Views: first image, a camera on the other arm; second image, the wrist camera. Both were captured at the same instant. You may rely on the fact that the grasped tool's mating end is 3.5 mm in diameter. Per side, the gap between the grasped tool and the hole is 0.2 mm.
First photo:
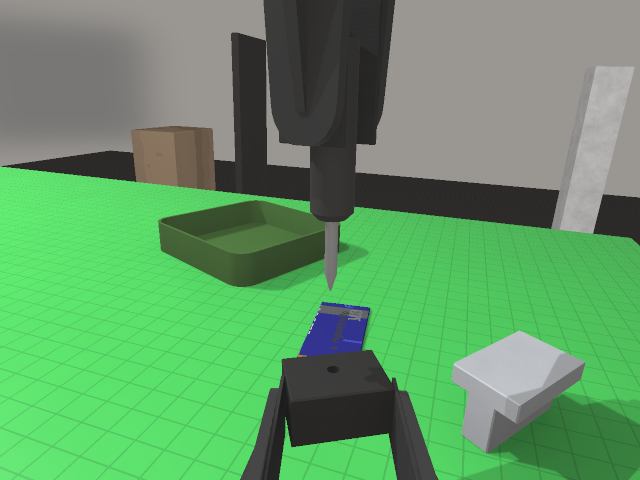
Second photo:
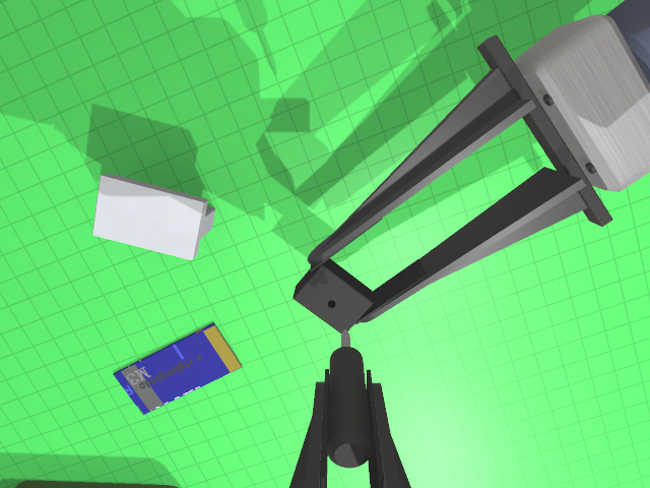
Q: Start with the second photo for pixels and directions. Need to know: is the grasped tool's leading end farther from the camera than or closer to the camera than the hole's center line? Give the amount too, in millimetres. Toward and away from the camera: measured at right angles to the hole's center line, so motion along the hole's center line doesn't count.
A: closer, 3 mm
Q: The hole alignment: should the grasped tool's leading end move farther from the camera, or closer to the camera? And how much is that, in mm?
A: farther, 3 mm
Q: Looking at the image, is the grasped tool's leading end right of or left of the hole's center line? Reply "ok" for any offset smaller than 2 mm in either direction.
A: right
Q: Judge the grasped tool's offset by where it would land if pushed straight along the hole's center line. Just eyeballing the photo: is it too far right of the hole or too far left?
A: It's too far right.
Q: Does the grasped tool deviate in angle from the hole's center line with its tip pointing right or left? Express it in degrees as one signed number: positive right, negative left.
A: 0
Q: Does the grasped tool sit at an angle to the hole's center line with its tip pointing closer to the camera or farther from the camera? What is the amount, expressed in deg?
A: 0°
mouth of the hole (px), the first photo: (333, 369)
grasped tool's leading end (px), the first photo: (330, 290)
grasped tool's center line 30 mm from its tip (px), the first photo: (332, 185)
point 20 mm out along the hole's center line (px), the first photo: (334, 312)
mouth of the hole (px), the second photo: (331, 304)
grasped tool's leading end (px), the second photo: (345, 329)
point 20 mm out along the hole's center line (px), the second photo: (331, 324)
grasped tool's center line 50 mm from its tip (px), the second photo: (348, 411)
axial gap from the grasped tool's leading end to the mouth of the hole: 30 mm
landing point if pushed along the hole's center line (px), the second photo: (344, 298)
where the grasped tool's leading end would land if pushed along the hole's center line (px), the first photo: (328, 381)
